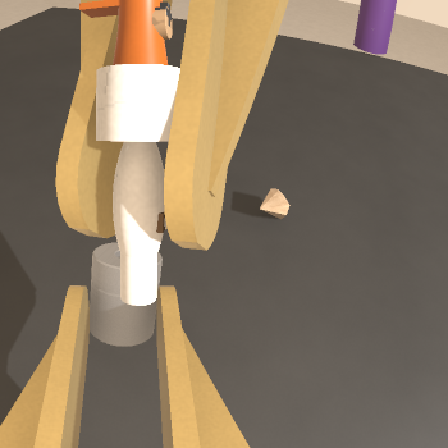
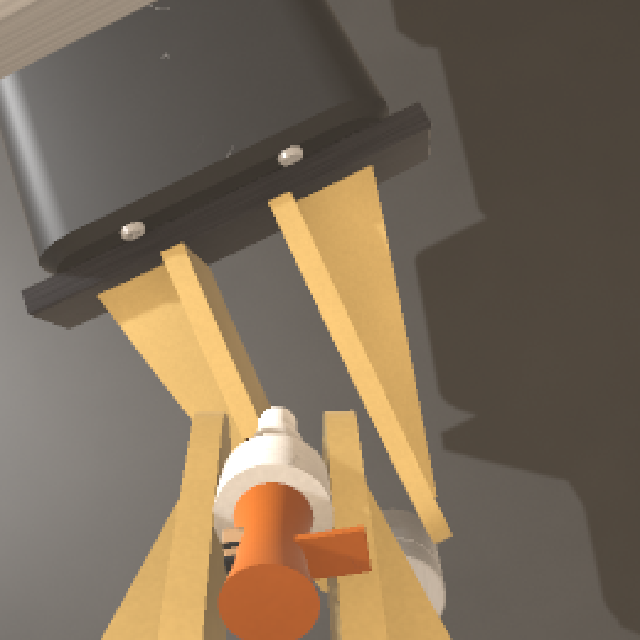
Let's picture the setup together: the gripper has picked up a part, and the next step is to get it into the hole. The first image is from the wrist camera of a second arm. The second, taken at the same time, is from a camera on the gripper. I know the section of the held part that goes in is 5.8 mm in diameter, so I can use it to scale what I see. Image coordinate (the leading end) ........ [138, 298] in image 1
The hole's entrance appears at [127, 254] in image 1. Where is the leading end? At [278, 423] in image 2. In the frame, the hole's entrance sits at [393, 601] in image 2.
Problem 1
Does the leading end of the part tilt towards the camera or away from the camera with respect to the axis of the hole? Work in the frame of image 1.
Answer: towards

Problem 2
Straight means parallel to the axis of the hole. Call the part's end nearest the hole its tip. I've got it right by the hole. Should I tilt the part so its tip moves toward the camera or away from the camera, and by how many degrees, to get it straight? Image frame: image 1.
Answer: Tip away from the camera, 4.8°

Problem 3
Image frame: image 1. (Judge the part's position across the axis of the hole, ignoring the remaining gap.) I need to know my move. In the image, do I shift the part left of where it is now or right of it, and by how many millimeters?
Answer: Left of it, 3.0 mm

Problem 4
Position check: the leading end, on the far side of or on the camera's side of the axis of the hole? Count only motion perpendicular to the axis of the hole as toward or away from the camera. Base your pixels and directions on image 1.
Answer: camera's side

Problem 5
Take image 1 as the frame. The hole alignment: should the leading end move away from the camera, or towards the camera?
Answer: away

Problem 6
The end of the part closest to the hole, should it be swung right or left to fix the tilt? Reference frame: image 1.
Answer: It should be swung left.

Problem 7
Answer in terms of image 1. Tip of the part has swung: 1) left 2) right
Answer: 2

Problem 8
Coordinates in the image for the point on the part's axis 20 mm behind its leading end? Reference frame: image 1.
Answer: [139, 175]

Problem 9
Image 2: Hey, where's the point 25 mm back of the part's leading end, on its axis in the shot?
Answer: [275, 482]

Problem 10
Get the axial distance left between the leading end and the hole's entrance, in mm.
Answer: 9.0

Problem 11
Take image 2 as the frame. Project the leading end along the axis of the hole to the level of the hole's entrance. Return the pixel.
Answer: [284, 410]

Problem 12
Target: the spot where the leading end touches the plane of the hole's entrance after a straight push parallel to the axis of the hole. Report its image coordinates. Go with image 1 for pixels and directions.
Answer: [133, 342]
